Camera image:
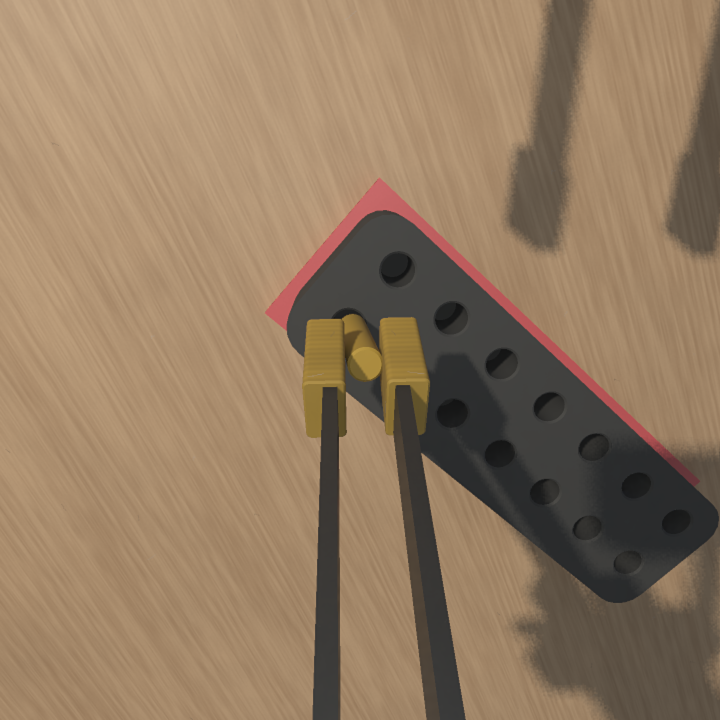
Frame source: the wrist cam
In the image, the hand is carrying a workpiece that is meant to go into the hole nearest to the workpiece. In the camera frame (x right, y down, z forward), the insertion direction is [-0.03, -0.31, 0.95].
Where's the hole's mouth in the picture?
(348, 326)
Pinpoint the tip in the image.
(352, 327)
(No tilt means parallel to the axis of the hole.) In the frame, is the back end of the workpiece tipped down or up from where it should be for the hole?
up
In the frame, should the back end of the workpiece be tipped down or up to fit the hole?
down
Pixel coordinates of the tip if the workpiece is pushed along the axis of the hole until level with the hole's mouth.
(352, 325)
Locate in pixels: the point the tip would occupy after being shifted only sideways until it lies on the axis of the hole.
(348, 327)
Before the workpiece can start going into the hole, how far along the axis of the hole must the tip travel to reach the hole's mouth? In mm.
Unclear when looking along the axis: roughly 0 to 19 mm. A look from the side would settle it.
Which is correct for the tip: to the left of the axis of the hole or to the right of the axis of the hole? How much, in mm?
1.3 mm right
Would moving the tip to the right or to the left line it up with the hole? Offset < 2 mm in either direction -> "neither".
neither
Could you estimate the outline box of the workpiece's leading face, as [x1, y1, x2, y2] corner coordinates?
[340, 315, 364, 339]
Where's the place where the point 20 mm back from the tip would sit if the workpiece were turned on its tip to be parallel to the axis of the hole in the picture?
(353, 344)
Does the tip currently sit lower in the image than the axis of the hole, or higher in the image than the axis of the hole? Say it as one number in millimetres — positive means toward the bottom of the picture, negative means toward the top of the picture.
0.0
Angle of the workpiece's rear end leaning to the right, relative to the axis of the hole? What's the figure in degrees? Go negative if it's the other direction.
3
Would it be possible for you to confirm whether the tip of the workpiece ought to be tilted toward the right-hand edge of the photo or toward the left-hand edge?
It ought to be tilted toward the right-hand edge.
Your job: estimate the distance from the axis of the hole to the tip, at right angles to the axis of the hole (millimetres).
1.3
